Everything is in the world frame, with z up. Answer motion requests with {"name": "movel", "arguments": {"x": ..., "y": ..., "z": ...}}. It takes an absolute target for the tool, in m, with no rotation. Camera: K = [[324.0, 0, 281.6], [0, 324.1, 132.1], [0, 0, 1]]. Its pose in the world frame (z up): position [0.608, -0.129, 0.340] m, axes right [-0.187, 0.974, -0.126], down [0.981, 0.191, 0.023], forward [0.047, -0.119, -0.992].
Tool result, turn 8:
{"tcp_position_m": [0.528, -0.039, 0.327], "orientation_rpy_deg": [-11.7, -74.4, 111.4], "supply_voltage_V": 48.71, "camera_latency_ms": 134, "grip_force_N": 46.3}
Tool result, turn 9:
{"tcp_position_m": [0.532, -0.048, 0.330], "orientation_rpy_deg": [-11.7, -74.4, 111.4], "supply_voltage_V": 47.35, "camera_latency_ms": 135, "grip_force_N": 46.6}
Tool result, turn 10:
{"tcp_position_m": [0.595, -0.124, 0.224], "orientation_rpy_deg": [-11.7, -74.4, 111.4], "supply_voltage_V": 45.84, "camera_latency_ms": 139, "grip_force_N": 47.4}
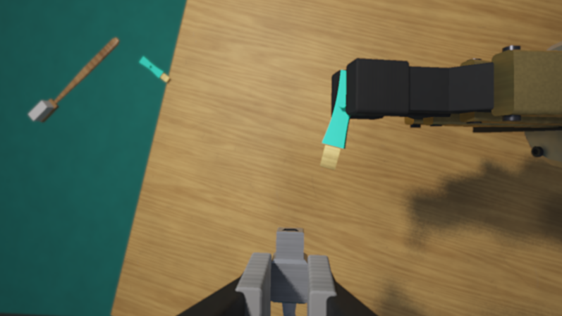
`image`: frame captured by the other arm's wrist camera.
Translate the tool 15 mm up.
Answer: {"name": "movel", "arguments": {"x": 0.595, "y": -0.124, "z": 0.239}}
